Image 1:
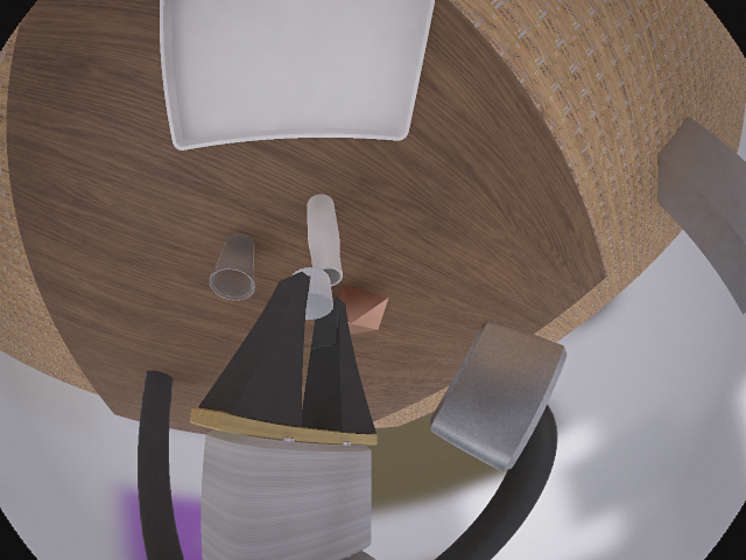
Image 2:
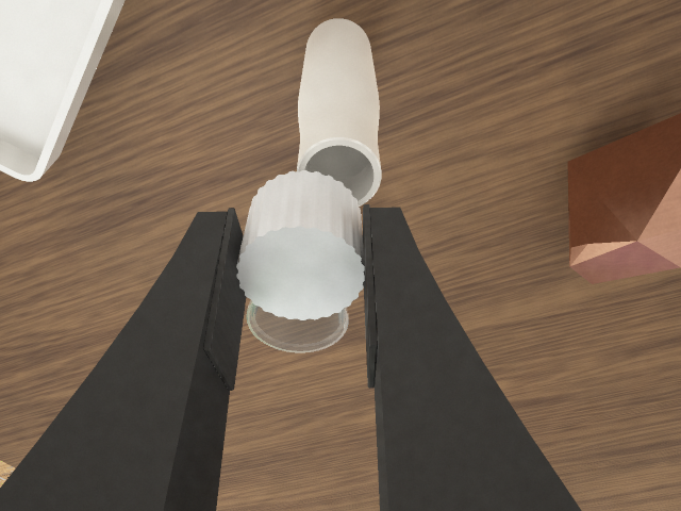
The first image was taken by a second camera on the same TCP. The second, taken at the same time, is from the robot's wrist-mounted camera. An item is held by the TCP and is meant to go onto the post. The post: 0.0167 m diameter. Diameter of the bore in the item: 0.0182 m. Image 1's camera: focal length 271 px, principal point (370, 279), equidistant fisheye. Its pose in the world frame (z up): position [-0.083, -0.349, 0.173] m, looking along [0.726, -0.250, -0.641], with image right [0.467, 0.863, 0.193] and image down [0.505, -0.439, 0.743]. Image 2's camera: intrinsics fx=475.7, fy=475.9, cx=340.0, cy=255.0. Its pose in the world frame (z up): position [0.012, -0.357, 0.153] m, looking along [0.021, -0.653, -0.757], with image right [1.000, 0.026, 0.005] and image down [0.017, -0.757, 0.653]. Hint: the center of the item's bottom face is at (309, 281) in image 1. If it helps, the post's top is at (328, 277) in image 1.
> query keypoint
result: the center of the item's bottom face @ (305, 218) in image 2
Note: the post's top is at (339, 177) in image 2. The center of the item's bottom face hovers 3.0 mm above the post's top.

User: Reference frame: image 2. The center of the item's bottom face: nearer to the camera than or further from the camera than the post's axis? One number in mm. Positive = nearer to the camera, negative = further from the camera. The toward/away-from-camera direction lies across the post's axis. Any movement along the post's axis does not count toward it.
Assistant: -8.3

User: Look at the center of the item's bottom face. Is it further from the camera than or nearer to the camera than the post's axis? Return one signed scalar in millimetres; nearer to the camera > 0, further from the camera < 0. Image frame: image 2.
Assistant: -8.3
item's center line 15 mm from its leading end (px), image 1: (311, 304)
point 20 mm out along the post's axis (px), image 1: (331, 306)
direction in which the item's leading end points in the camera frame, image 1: [-0.20, -0.75, 0.64]
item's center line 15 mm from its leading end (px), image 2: (301, 269)
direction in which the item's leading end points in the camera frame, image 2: [-0.01, -0.65, 0.76]
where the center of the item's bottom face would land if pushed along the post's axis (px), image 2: (306, 210)
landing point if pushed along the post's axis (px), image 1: (309, 277)

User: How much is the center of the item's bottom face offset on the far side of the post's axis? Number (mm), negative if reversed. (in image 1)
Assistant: -1.0
